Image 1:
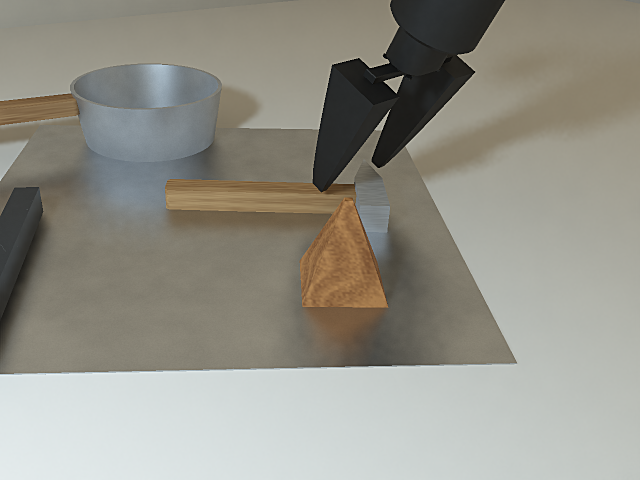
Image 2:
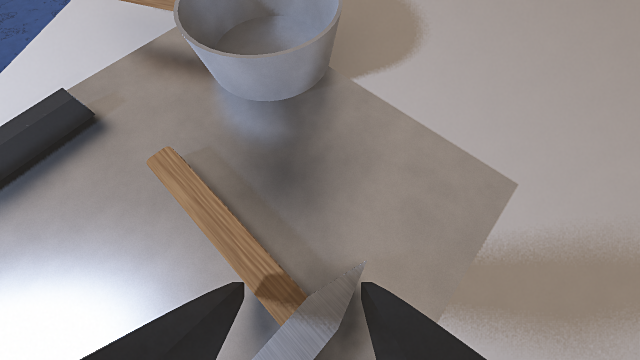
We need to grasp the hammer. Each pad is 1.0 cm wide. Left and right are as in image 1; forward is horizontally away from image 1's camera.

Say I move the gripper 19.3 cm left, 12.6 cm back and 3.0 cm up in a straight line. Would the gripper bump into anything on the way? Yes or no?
No
